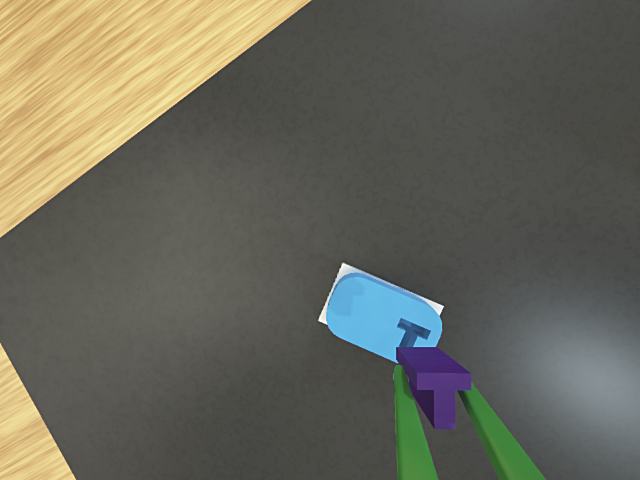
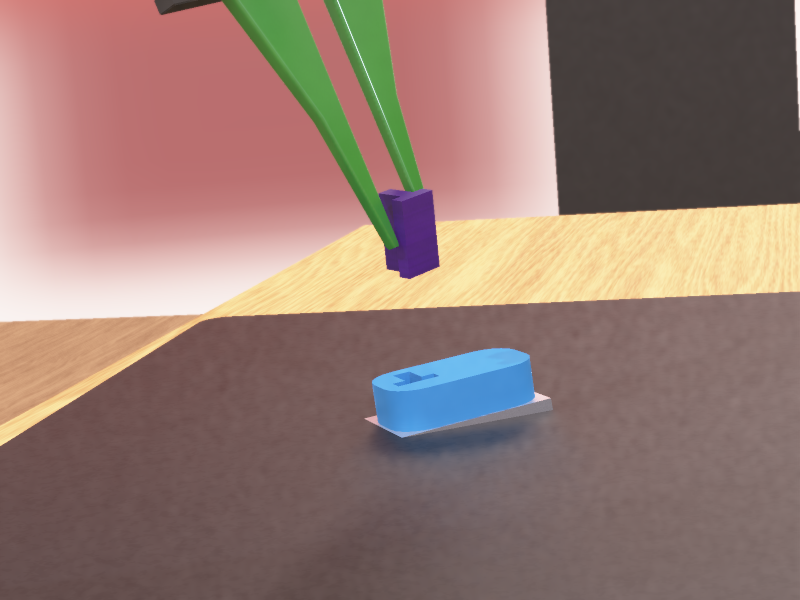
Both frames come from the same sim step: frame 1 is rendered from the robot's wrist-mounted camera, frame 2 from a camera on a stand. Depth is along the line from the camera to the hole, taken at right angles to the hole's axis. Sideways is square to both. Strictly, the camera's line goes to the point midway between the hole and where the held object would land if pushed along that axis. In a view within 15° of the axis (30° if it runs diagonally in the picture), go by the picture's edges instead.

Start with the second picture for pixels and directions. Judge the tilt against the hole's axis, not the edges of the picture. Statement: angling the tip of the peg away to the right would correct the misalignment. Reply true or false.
true

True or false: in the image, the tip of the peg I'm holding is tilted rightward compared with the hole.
False

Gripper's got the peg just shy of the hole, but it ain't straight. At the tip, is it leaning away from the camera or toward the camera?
Away

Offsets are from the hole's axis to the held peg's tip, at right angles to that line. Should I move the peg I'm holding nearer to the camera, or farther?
I should move it nearer.

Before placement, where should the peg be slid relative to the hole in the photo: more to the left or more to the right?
It should be slid more to the left.

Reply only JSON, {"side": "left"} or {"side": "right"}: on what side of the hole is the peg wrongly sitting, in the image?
{"side": "right"}
